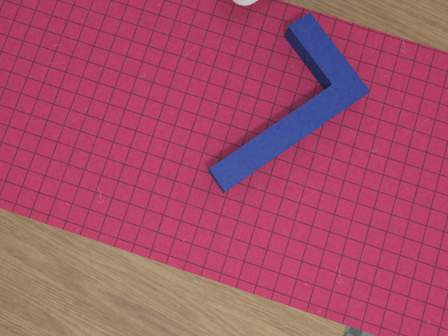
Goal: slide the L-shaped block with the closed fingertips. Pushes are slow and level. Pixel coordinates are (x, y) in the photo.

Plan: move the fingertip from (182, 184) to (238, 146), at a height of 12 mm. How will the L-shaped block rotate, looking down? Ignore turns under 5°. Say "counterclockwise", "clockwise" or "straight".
straight
